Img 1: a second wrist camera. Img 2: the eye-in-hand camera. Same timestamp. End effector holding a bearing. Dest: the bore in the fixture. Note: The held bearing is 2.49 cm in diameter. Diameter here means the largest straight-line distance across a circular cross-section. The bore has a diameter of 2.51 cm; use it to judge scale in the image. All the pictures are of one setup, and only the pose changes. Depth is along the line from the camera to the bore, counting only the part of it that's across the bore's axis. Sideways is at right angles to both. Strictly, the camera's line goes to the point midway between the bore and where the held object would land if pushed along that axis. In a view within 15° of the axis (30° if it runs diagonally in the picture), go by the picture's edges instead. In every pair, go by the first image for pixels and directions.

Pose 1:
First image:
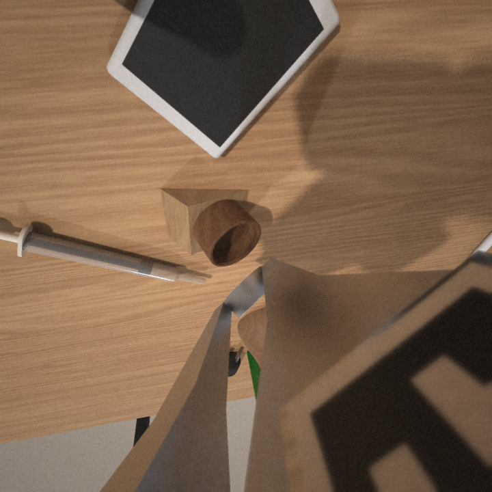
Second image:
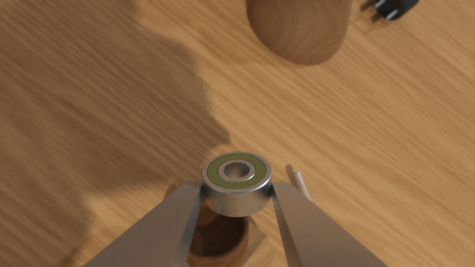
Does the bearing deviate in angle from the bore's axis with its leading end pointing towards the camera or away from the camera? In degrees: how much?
towards, 20°
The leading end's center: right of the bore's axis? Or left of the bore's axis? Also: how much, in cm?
left, 0.90 cm

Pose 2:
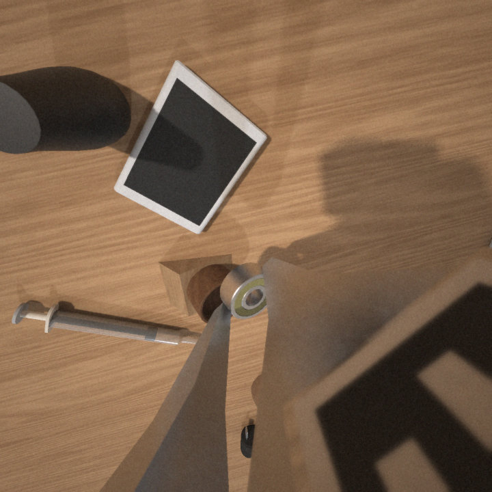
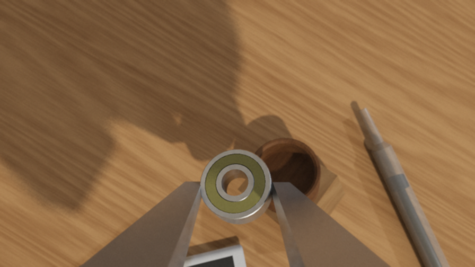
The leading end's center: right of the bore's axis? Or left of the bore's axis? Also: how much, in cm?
right, 1.33 cm

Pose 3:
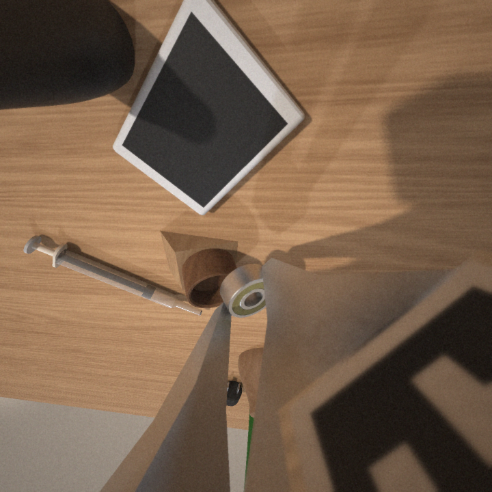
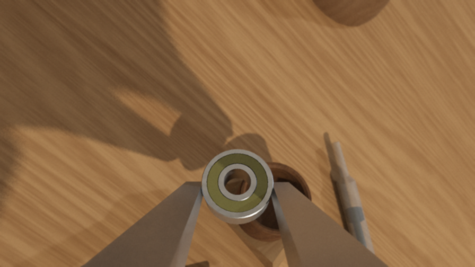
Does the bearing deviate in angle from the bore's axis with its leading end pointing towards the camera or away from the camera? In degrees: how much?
away, 5°
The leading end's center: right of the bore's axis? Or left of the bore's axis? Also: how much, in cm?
right, 1.48 cm
